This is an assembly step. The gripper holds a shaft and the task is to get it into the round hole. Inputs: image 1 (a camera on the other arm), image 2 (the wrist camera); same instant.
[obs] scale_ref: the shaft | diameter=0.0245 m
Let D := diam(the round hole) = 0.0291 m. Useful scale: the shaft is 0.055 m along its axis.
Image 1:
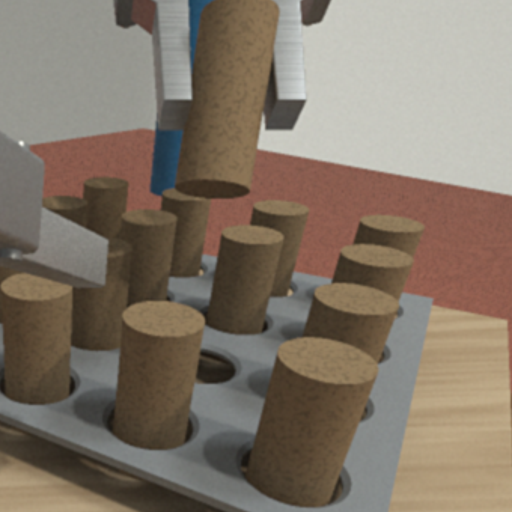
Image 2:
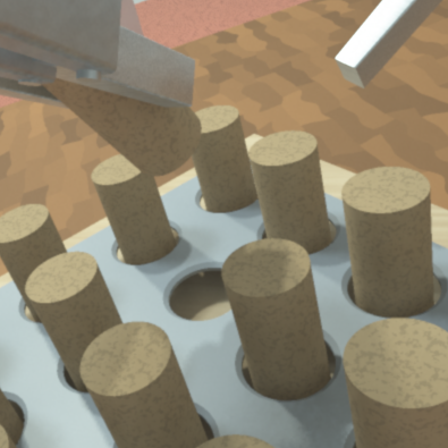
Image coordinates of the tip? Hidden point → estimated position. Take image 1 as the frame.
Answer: [211, 189]
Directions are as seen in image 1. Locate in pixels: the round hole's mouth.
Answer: [198, 362]
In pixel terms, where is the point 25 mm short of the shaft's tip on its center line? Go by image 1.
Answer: [223, 112]
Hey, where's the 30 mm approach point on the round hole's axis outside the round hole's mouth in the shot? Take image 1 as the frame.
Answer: [210, 291]
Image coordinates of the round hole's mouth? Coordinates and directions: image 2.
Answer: [204, 289]
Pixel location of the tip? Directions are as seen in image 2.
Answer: [167, 142]
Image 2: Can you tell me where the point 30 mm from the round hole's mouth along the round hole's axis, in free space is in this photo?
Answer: [184, 227]
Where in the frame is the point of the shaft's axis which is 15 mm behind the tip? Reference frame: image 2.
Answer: [139, 115]
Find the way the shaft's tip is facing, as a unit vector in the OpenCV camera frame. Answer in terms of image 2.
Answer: [0.57, 0.45, 0.69]
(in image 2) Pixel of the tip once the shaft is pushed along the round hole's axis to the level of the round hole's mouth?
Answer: [214, 295]
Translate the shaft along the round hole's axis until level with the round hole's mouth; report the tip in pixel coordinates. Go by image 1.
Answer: [184, 359]
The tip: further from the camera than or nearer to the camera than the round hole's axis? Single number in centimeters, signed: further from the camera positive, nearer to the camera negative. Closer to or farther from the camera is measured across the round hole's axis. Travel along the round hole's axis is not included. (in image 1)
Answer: 0.09
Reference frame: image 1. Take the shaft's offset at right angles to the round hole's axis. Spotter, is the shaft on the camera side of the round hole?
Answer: No
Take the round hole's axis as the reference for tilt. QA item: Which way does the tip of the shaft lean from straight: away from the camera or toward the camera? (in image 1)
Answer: The tip leans 28° toward the camera.
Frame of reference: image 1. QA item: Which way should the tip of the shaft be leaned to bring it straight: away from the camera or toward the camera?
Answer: The tip should be leaned 28° away from the camera.
